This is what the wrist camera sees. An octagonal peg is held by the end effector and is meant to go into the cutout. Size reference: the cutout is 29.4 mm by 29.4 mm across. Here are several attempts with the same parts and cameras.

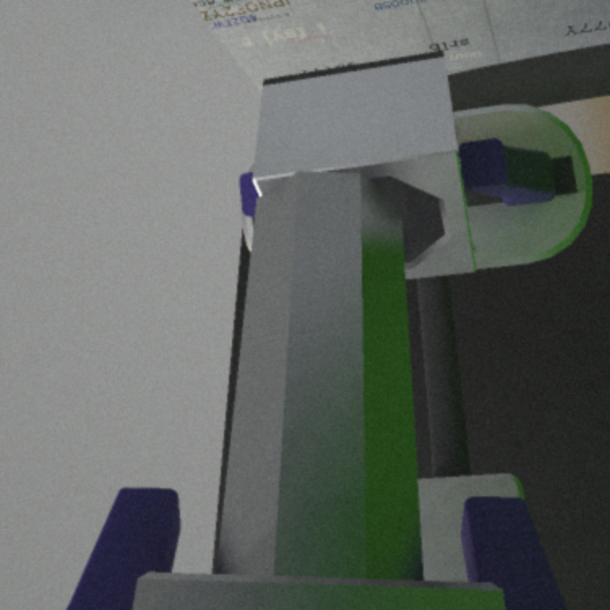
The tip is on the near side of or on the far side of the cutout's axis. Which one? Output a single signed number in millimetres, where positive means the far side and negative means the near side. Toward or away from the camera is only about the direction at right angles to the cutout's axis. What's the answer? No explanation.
-3.6
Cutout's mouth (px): x=371, y=229
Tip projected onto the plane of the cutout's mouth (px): x=328, y=218
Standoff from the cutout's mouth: 0.2 mm

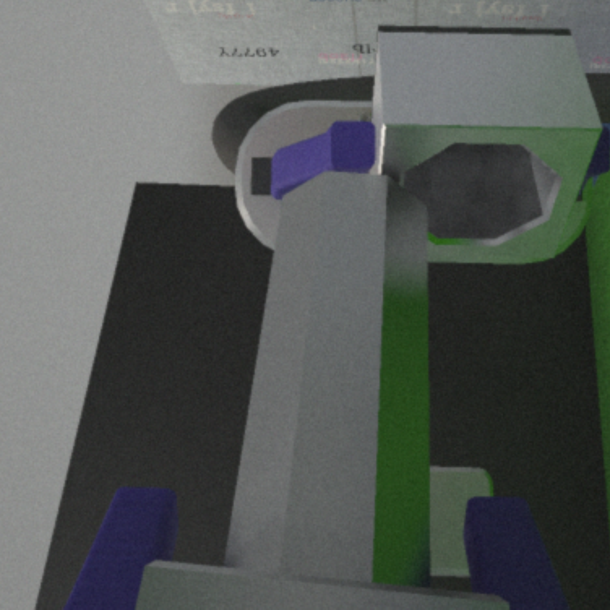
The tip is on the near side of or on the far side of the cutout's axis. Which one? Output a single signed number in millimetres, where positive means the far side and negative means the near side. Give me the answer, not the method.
2.9
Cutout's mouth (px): x=476, y=198
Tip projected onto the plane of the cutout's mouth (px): x=353, y=215
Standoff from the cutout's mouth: 1.1 mm

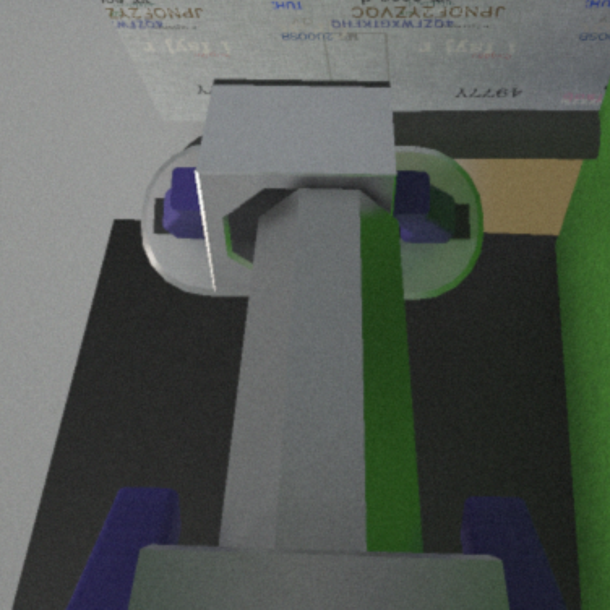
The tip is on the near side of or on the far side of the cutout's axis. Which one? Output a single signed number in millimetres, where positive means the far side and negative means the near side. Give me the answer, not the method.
-2.8
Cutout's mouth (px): x=297, y=238
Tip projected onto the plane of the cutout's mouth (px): x=328, y=231
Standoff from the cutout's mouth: 2.1 mm

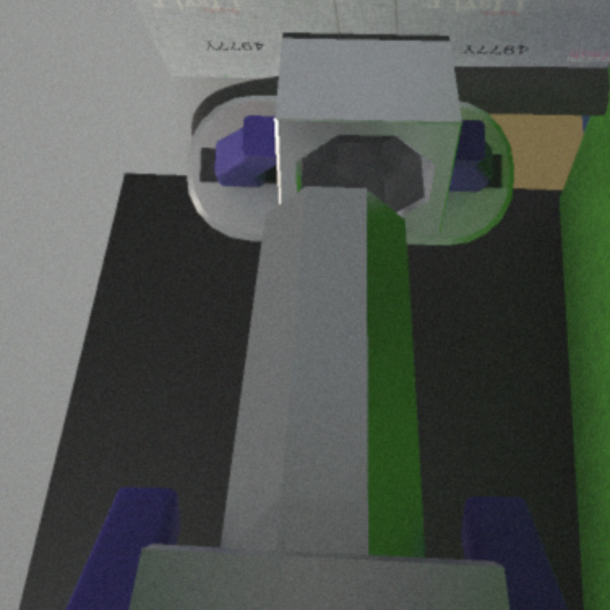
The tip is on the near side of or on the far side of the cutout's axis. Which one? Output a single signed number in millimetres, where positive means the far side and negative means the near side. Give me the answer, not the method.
-4.8
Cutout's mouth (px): x=364, y=182
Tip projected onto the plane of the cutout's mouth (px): x=335, y=168
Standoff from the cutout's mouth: 19.2 mm

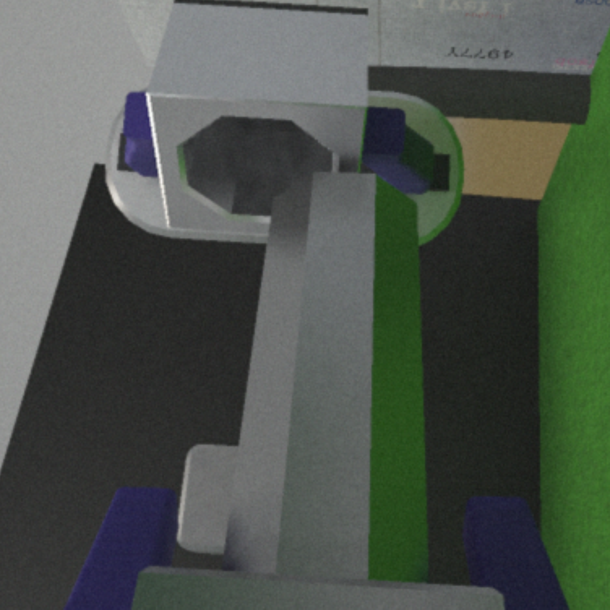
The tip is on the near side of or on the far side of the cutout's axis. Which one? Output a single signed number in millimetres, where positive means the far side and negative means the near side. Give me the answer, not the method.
9.5
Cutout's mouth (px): x=258, y=173
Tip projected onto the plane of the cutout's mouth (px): x=345, y=211
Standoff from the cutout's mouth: 2.3 mm

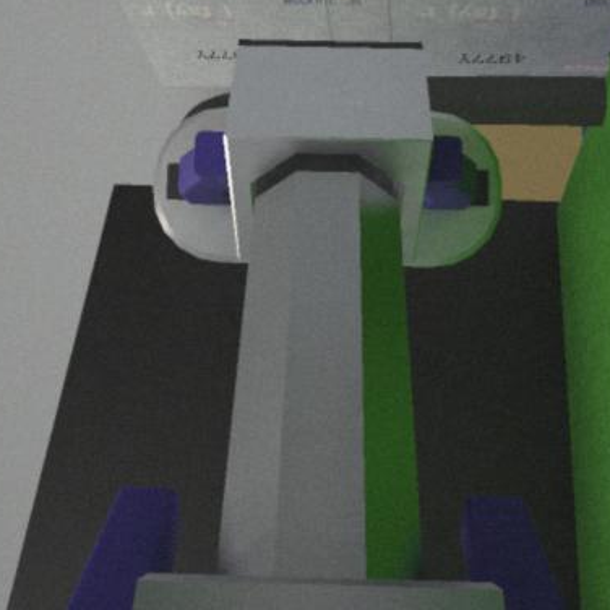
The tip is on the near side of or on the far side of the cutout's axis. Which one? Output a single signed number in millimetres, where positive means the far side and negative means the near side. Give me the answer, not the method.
0.0
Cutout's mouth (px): x=327, y=205
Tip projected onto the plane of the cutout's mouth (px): x=327, y=205
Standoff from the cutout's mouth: 3.5 mm

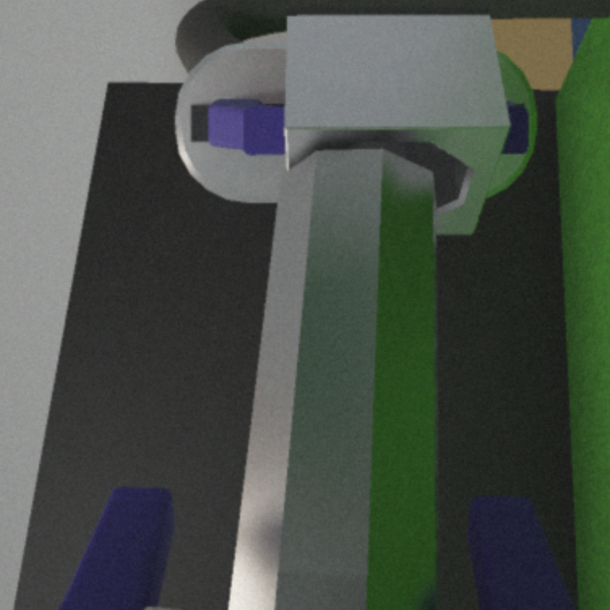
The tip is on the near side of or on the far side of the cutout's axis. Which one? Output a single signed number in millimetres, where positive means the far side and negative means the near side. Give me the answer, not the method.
-2.4
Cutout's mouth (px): x=389, y=187
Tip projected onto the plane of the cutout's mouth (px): x=359, y=182
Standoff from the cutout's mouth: 1.5 mm

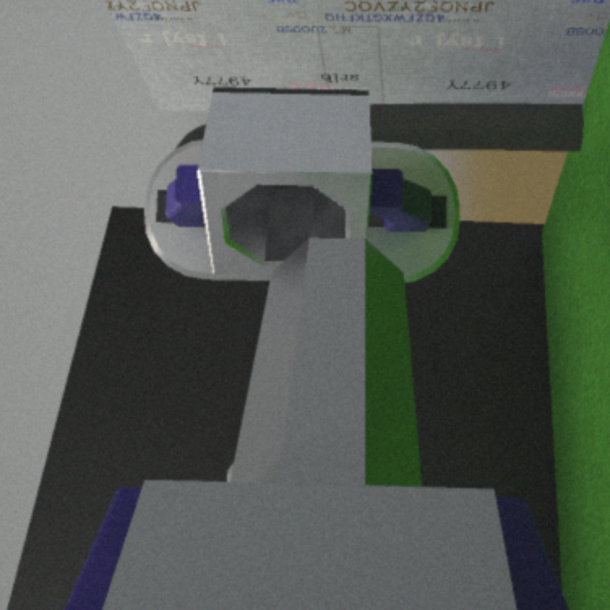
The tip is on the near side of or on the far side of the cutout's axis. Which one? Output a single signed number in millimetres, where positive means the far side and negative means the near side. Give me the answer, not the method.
-4.7
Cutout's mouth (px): x=286, y=228
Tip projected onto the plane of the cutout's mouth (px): x=338, y=217
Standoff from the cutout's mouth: 22.1 mm
